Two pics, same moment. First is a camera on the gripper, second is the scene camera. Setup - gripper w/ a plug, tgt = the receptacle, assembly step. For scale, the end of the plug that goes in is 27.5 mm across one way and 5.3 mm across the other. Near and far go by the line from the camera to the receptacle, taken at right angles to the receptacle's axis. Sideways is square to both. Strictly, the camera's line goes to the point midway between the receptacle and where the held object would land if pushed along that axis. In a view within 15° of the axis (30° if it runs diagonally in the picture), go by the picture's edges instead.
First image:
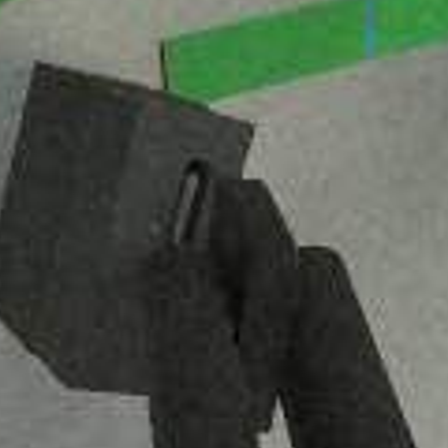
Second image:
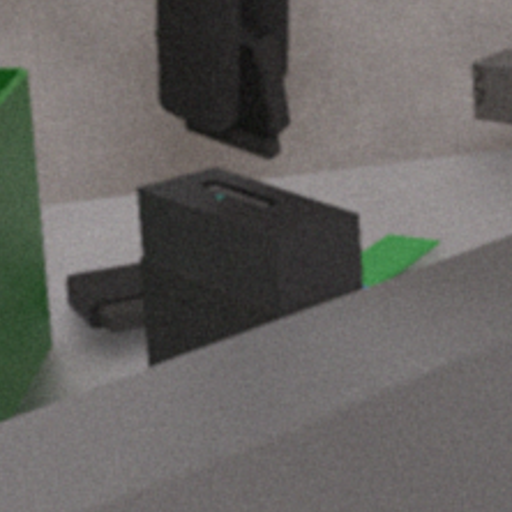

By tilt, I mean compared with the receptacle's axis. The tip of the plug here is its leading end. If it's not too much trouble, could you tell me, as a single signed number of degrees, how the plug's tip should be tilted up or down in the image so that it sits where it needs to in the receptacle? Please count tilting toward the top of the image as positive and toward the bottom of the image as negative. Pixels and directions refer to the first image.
-19°
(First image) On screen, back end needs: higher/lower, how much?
Higher, 19°
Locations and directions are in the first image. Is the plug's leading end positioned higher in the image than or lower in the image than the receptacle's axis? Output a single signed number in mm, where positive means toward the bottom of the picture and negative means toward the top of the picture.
-1
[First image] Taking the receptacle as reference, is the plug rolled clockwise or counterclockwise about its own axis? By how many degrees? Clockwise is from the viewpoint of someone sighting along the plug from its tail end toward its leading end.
counterclockwise, 14 deg
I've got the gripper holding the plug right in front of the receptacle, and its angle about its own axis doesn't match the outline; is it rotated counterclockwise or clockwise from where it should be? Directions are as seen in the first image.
It's rotated 14° counterclockwise from where it should be.
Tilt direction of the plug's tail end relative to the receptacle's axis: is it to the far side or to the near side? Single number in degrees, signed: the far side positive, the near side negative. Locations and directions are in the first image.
-11
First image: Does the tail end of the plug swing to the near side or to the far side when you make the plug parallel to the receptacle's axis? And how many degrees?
far side, 11 deg
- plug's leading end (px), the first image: [220, 244]
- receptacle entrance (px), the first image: [181, 232]
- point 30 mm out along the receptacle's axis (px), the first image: [267, 281]
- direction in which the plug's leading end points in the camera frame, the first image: [0.02, -0.51, 0.86]
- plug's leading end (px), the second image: [232, 140]
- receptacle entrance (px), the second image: [238, 192]
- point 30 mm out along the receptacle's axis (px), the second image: [230, 76]
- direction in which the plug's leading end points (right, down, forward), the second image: [0.21, 0.84, 0.51]
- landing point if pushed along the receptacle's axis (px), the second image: [236, 191]
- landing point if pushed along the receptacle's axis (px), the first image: [185, 225]
